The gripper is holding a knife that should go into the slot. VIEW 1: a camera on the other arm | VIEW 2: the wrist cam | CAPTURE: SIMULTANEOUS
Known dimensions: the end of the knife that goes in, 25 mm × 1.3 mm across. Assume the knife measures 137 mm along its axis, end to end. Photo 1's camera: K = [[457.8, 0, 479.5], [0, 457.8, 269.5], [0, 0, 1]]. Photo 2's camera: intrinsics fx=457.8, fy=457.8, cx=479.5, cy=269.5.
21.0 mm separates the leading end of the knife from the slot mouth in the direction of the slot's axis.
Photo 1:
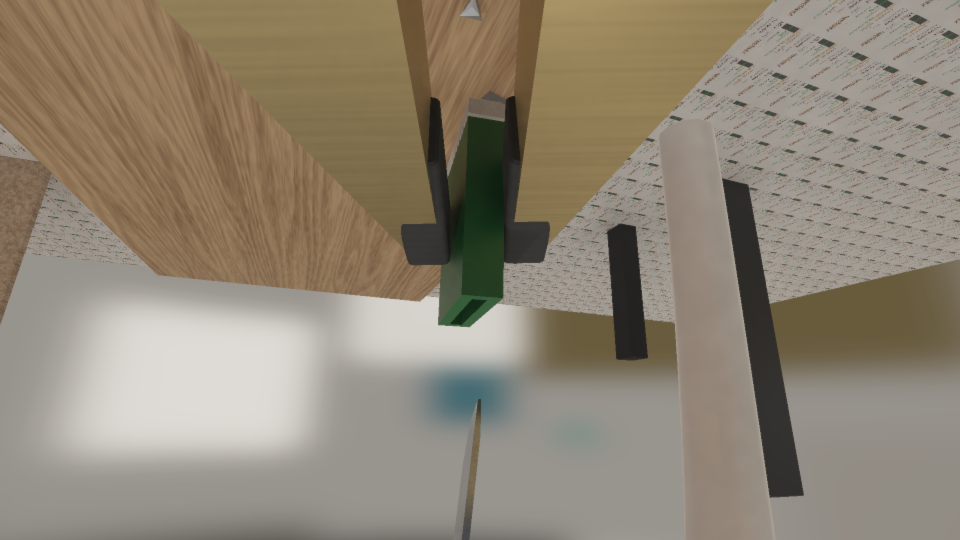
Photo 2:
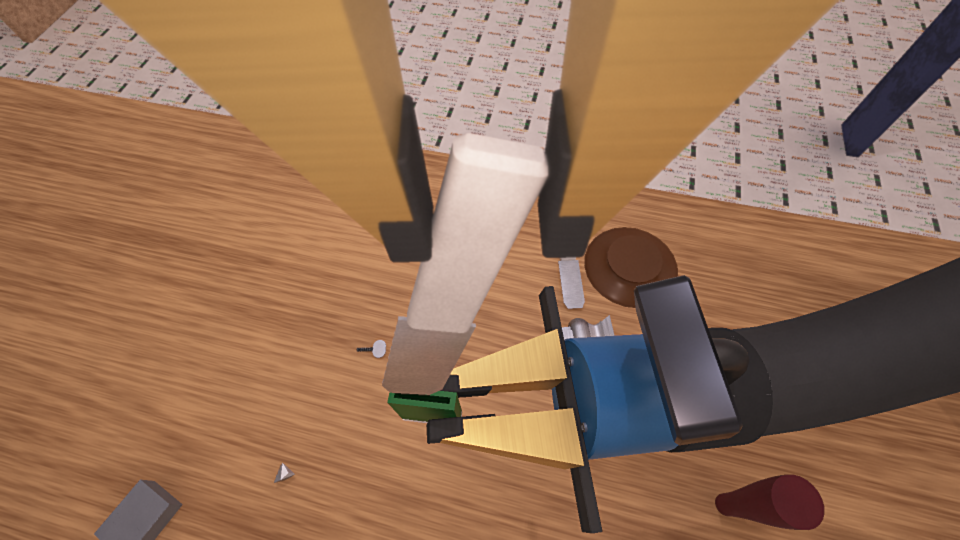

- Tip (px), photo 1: (475, 412)
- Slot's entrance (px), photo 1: (466, 313)
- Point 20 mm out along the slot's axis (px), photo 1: (462, 406)
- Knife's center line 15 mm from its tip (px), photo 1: (466, 487)
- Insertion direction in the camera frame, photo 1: [0.02, -0.95, 0.31]
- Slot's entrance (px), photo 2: (422, 397)
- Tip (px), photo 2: (409, 393)
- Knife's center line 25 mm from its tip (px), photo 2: (418, 370)
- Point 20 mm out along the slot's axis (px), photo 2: (415, 386)
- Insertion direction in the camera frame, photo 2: [0.03, 0.48, 0.88]
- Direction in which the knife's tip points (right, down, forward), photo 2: [-0.26, 0.56, 0.79]
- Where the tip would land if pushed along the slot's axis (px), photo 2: (417, 403)
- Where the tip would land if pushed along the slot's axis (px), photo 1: (477, 316)

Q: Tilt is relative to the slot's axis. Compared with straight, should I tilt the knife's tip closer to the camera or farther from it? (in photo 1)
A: Closer to the camera.

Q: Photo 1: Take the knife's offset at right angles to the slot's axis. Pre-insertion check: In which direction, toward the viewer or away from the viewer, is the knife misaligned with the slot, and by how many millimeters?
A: Away from the viewer, 2 mm

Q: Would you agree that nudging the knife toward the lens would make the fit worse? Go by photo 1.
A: No

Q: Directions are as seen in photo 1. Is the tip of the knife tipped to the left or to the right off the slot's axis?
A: Right

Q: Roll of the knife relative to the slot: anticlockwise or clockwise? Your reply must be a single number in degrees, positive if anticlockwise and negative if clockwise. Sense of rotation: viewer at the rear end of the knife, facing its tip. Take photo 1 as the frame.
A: 8

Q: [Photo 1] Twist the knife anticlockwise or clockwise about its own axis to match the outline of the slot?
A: Clockwise

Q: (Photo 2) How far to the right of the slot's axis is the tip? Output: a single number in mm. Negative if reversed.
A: -2

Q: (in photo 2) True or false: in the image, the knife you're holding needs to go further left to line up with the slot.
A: False
